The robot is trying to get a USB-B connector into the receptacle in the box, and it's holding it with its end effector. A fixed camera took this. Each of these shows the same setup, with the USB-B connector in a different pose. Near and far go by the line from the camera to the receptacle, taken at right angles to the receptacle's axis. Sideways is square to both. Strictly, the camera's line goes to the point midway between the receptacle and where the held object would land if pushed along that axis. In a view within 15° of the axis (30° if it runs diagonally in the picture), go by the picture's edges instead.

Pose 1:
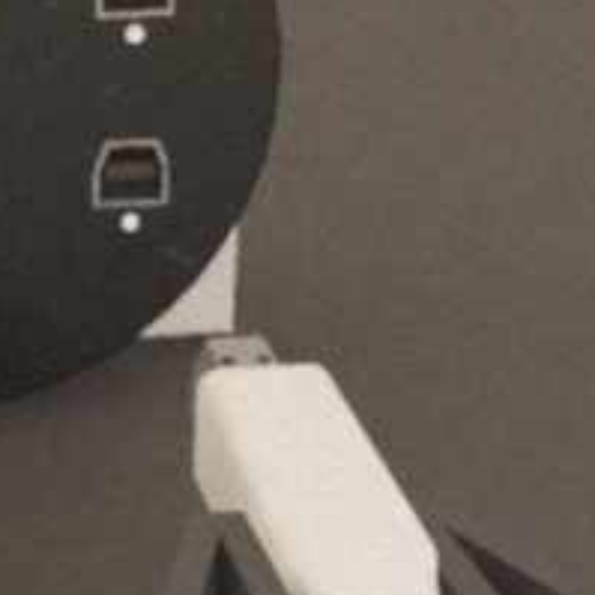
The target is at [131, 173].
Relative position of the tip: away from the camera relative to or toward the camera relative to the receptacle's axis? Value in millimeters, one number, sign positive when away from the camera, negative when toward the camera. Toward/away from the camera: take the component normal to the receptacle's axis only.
0.0

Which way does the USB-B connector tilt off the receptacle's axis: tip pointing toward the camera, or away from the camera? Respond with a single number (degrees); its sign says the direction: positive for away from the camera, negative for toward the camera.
0

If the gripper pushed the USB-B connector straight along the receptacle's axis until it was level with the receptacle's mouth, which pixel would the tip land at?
[131, 173]

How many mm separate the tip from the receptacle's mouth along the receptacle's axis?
60.2 mm

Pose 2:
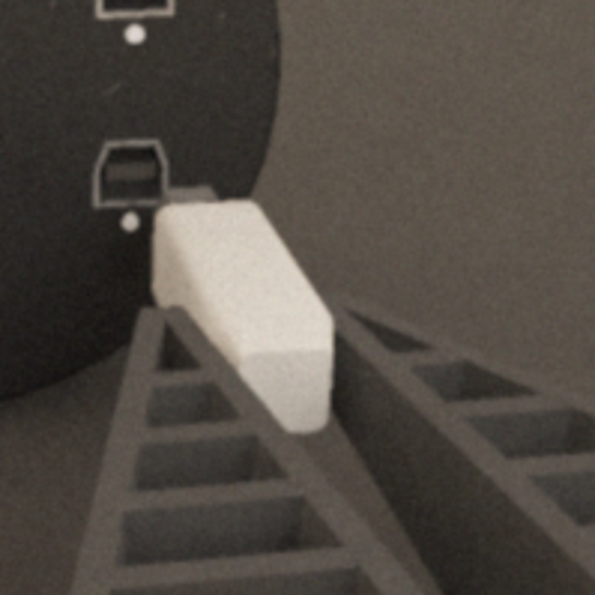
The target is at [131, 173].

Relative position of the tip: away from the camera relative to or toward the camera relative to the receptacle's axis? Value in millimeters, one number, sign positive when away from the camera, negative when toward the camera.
3.4

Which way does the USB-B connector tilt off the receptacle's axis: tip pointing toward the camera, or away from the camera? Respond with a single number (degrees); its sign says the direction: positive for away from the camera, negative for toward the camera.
0

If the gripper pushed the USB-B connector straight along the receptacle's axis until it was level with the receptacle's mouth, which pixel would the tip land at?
[166, 181]

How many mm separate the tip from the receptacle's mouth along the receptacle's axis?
12.5 mm

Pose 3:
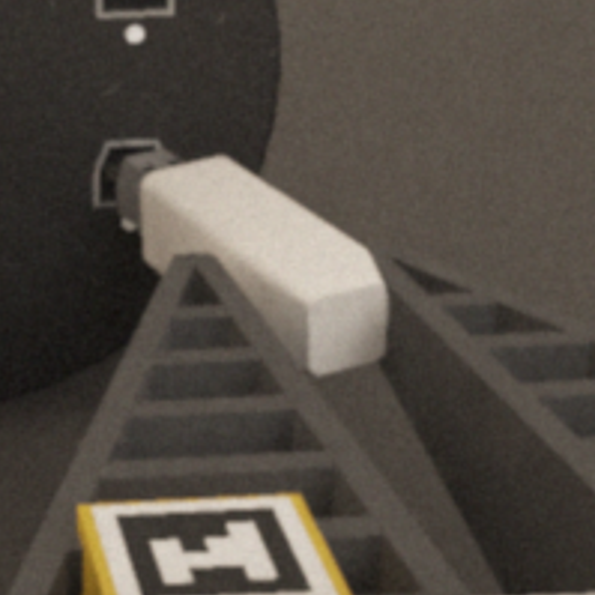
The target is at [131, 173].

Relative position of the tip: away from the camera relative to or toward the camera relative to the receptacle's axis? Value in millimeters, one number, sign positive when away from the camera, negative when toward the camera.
0.9

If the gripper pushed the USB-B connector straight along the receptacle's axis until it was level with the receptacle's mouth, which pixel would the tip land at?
[142, 174]

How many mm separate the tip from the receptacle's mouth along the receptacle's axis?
1.8 mm

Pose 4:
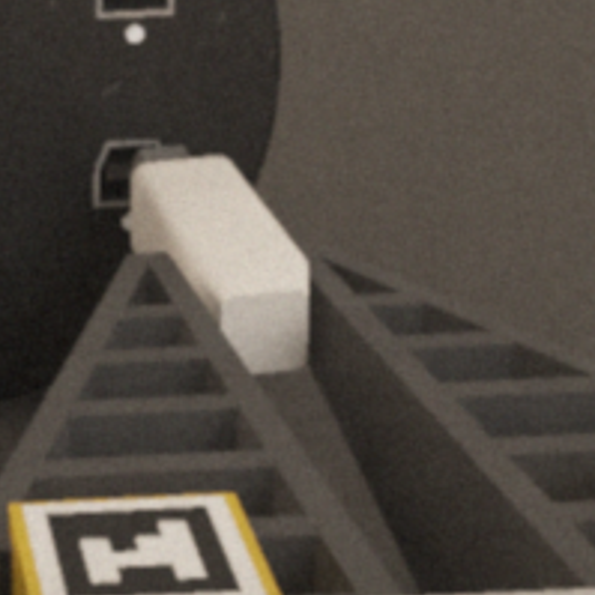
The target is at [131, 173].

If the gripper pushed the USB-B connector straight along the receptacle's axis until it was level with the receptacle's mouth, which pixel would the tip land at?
[156, 167]

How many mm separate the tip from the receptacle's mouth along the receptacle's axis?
2.7 mm

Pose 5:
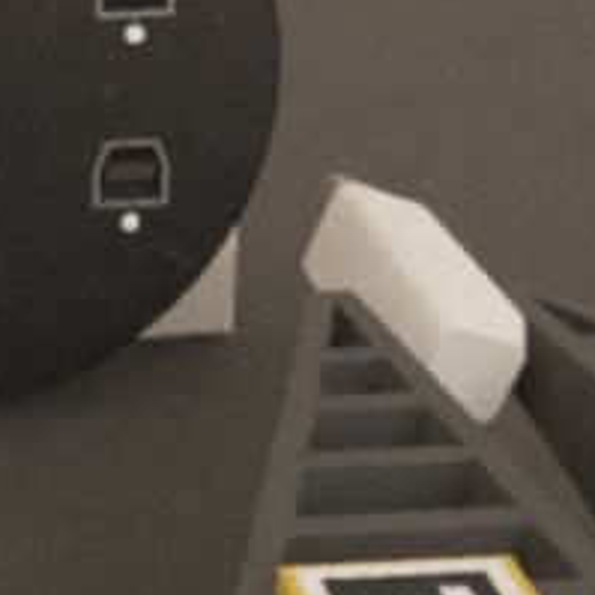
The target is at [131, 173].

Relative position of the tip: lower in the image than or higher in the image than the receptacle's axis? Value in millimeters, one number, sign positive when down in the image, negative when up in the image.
1.5

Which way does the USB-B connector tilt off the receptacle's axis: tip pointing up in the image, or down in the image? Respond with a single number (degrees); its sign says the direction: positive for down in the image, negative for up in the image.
0

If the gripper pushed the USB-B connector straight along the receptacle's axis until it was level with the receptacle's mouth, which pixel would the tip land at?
[320, 182]

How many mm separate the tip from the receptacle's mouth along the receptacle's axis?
8.4 mm

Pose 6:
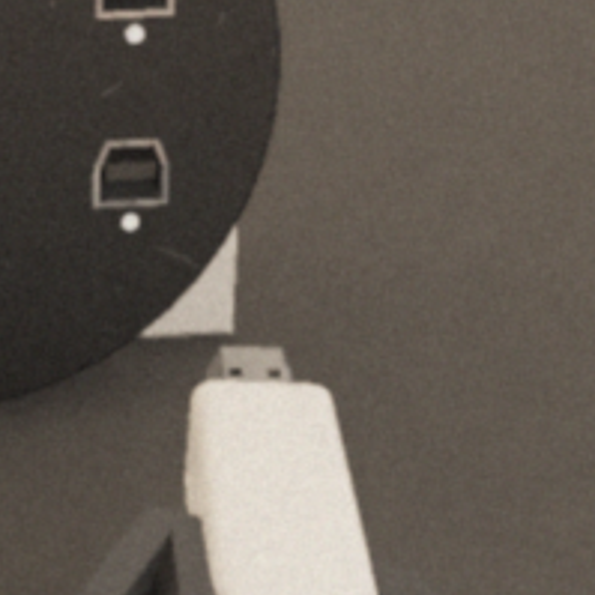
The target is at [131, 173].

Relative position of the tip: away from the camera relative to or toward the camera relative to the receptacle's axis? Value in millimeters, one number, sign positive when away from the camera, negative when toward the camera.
-1.7

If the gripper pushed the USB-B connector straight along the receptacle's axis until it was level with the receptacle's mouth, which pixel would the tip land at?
[132, 159]

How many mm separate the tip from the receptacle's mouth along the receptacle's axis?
66.7 mm

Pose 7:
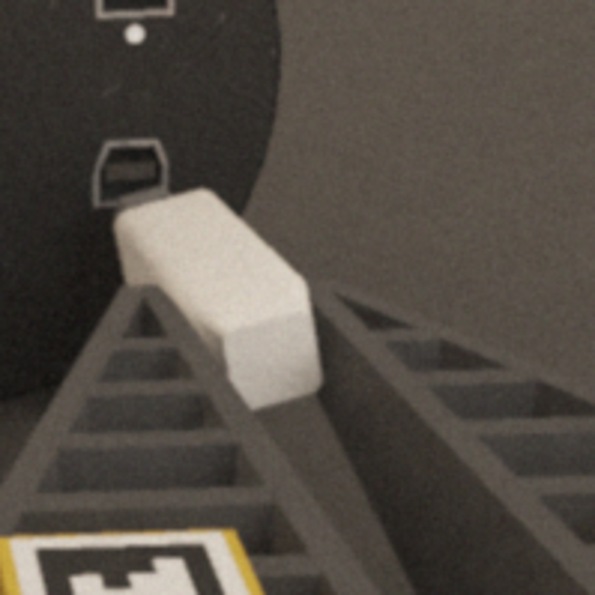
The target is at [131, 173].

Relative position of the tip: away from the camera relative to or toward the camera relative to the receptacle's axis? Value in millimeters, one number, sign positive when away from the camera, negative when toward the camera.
2.0

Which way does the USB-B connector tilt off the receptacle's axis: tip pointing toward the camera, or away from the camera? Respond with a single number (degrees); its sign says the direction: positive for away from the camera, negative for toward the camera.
1

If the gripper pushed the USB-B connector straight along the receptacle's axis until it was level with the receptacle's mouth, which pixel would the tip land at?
[131, 189]

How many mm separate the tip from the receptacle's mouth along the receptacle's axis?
10.7 mm

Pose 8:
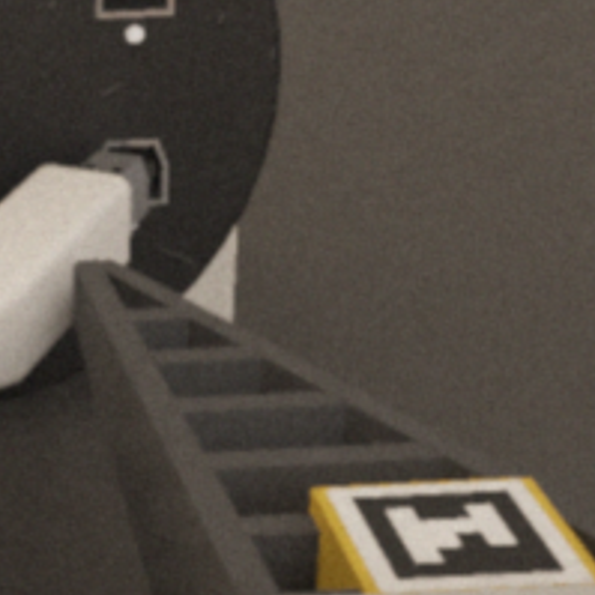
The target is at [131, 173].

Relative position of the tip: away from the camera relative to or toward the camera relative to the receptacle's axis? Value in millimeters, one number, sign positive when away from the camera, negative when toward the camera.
-1.4

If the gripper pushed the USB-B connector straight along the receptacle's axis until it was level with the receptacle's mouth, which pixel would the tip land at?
[115, 170]

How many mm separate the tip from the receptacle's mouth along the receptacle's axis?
3.5 mm
